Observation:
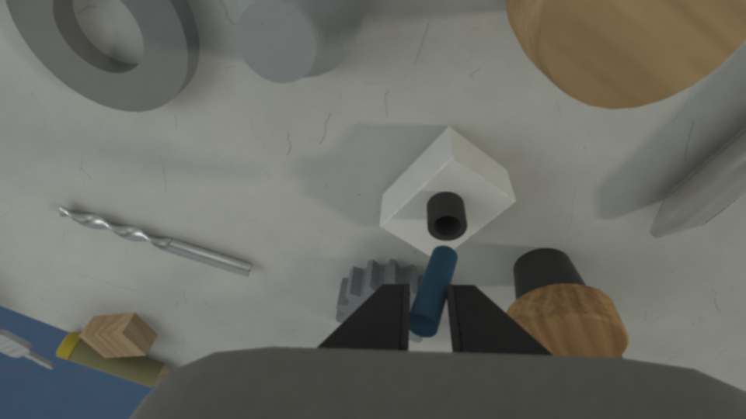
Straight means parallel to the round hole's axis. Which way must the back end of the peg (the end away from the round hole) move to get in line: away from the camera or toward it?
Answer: Away from the camera
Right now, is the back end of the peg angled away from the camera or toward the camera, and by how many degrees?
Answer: Toward the camera, 10 degrees
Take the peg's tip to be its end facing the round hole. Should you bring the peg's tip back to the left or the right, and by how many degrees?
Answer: The left, 13°
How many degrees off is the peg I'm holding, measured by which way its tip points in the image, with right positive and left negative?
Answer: 13°
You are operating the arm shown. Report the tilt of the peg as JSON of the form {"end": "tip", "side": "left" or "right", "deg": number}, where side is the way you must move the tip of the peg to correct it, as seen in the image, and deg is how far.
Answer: {"end": "tip", "side": "left", "deg": 13}
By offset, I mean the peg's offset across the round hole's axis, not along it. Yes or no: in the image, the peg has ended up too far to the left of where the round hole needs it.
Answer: Yes
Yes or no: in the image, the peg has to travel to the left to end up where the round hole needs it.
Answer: No
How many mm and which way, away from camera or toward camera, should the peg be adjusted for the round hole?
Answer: 1.2 mm toward the camera.
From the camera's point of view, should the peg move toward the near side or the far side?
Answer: Toward the near side.
